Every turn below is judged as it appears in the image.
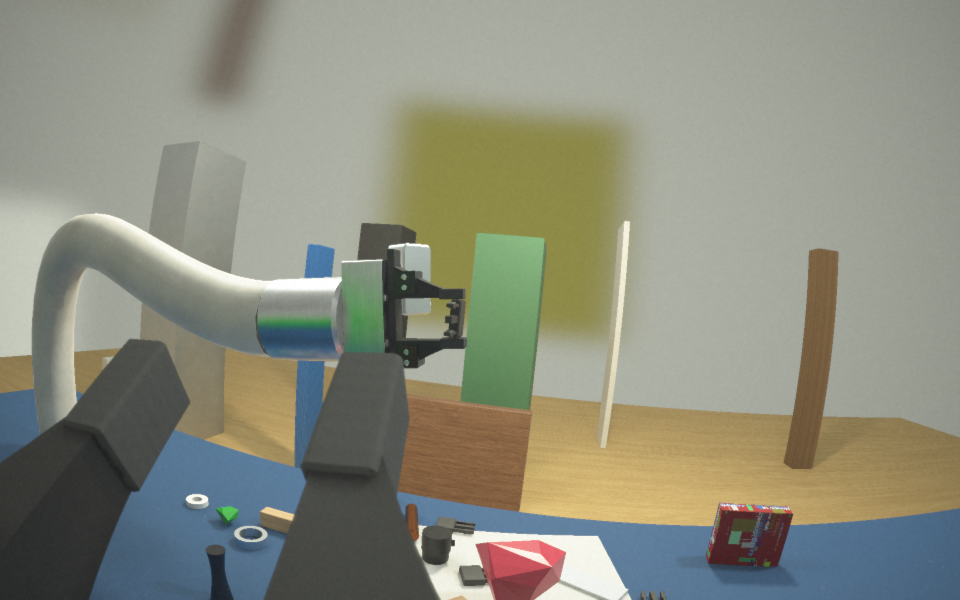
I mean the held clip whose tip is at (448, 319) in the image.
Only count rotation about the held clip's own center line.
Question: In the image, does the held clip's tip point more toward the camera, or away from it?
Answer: toward

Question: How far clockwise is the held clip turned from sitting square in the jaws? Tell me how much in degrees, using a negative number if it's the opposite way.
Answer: 7

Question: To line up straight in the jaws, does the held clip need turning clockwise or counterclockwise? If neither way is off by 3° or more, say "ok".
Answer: counterclockwise
